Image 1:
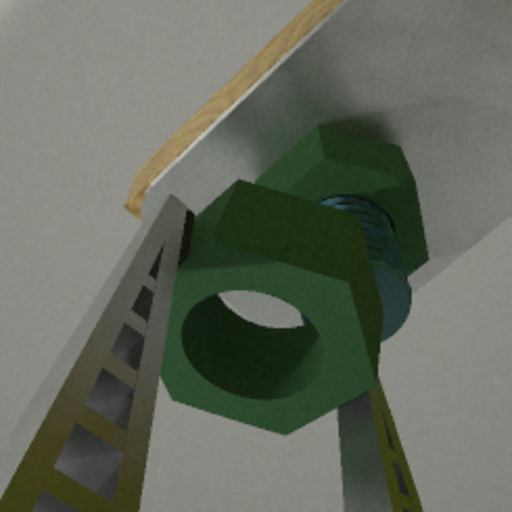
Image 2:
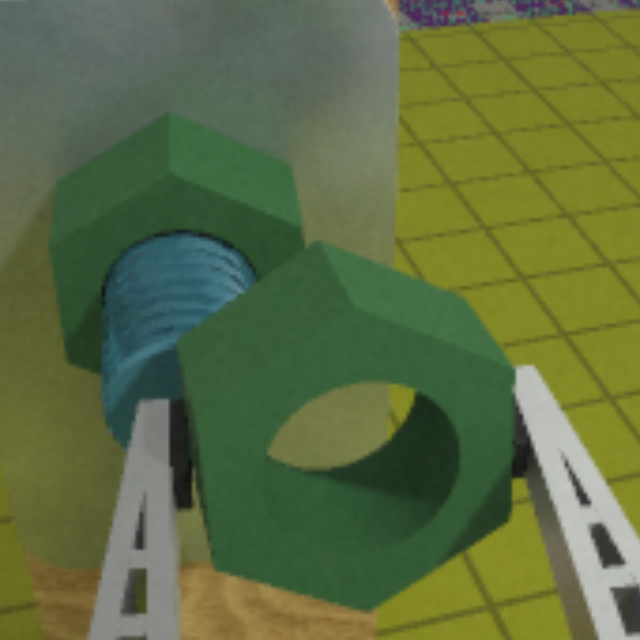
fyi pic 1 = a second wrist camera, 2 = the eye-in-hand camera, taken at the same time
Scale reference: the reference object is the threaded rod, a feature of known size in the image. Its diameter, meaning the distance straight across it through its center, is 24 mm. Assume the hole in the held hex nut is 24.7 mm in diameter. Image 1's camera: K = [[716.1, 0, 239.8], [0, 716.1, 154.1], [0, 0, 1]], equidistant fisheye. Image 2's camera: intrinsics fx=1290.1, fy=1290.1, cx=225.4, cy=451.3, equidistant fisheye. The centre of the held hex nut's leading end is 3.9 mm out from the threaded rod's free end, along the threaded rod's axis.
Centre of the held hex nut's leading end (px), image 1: (273, 278)
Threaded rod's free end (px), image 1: (356, 308)
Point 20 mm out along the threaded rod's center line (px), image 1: (367, 373)
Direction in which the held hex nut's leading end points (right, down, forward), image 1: [0.22, -0.44, 0.87]
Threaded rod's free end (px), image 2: (185, 410)
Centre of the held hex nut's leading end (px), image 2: (327, 390)
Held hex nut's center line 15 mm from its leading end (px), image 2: (352, 448)
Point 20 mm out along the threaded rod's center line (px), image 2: (190, 511)
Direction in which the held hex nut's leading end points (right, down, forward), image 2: [-0.14, -0.52, 0.84]
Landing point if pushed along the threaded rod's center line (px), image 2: (324, 372)
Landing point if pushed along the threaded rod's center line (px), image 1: (273, 267)
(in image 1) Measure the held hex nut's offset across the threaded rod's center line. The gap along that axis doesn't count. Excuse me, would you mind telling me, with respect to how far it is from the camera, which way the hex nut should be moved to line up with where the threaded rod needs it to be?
Farther from the camera
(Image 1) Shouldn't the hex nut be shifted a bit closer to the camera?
No
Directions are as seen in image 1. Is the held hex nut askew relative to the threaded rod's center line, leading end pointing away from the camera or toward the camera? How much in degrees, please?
1° toward
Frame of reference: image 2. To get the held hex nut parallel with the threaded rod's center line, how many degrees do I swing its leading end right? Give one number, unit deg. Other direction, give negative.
6
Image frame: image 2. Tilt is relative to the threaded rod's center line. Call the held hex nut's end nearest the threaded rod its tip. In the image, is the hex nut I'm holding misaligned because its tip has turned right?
No
